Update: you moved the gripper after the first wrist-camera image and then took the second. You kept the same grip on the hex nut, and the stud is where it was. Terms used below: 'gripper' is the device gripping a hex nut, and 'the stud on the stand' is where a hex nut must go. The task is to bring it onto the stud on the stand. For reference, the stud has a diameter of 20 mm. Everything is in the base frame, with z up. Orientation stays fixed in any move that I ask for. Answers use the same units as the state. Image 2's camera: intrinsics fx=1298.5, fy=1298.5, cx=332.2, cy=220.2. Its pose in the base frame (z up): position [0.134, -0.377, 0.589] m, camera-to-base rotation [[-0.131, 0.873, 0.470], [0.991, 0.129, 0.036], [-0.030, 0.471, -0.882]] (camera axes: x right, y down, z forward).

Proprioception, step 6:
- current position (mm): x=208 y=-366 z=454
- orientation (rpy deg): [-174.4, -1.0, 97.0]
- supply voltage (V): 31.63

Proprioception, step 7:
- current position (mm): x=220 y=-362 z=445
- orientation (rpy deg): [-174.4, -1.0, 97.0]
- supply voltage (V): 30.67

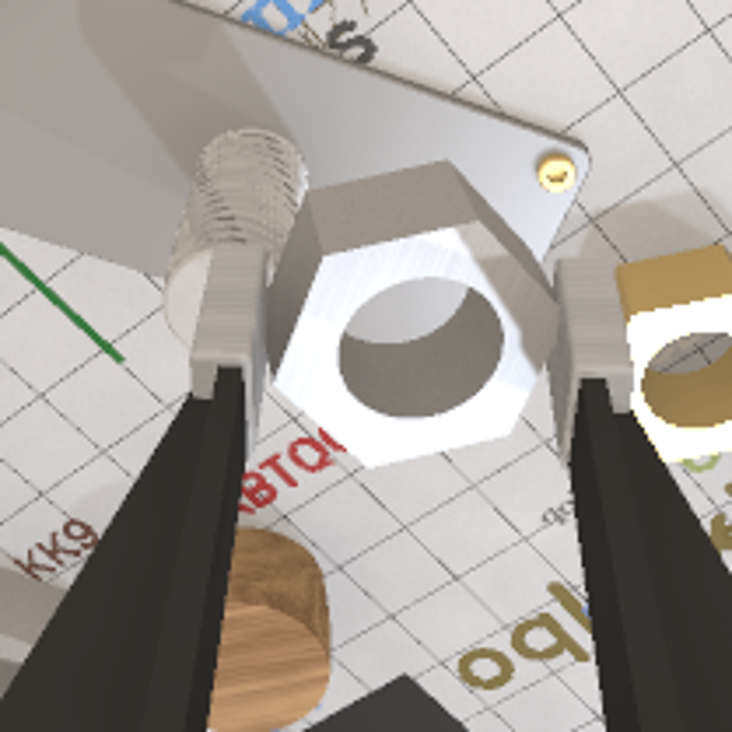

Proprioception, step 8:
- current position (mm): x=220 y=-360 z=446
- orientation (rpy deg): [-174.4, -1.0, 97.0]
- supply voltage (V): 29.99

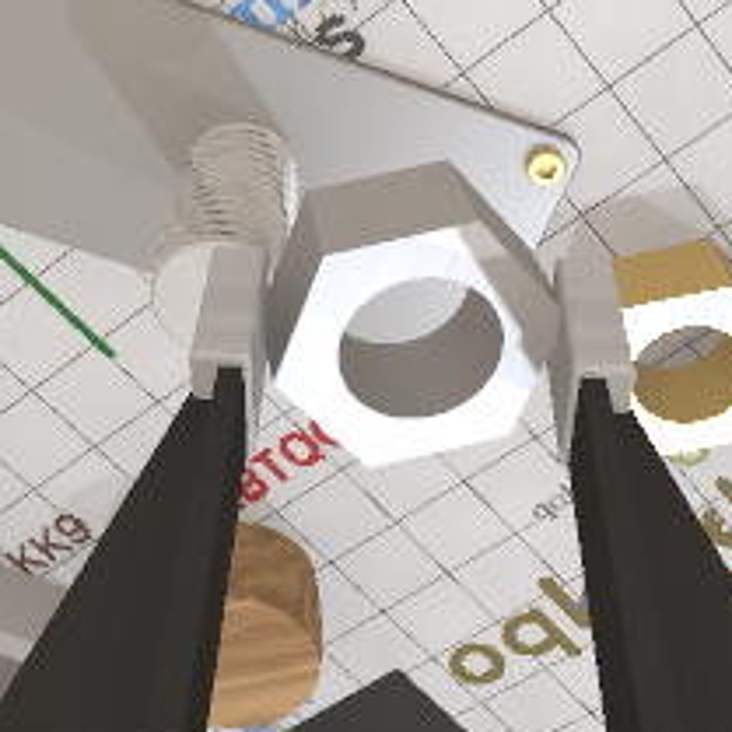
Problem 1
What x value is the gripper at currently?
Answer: 220 mm
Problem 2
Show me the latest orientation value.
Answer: [-174.4, -1.0, 97.0]
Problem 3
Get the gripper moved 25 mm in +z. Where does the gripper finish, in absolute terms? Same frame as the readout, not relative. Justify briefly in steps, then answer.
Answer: Now at x=220 y=-360 z=446
Move by x=0 y=0 z=25
x: 220 + 0 = 220
y: -360 + 0 = -360
z: 446 + 25 = 471
Answer: x=220 y=-360 z=471
